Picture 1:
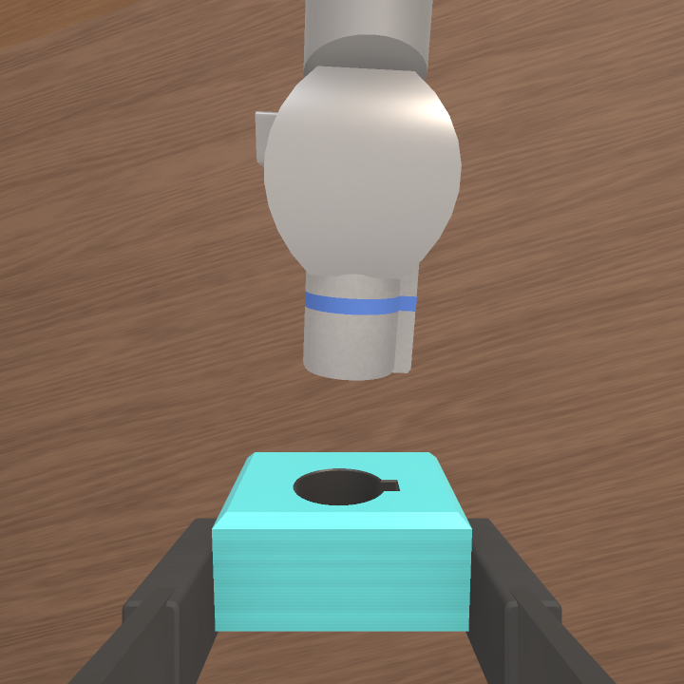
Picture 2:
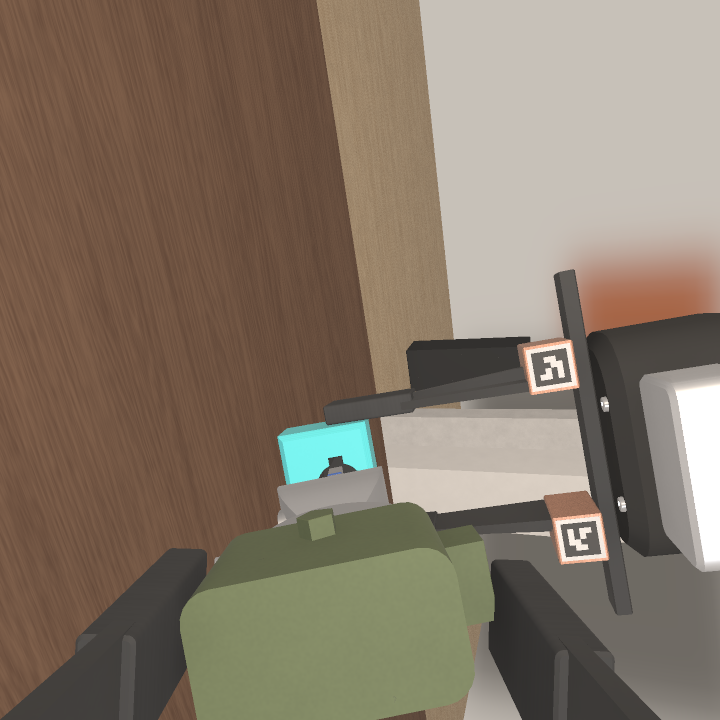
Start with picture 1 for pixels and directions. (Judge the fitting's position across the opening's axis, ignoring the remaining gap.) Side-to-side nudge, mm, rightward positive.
-1.8 mm

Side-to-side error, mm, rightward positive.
1.8 mm

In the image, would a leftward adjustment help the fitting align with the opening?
Yes

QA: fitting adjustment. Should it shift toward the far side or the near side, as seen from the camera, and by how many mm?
Far side, 3.3 mm

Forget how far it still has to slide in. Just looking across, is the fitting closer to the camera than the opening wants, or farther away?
closer

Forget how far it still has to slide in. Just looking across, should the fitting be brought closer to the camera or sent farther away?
farther away

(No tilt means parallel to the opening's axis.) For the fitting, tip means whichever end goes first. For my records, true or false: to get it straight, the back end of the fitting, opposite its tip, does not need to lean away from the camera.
False

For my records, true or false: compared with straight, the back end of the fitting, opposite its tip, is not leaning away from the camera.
True

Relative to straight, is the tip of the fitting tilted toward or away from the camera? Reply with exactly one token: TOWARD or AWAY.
AWAY

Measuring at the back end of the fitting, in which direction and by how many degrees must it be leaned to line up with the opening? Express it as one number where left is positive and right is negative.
+2.7°

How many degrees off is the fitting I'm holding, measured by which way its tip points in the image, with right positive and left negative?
-2.7°

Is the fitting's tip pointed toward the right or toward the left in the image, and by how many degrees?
Toward the left, 2.7°
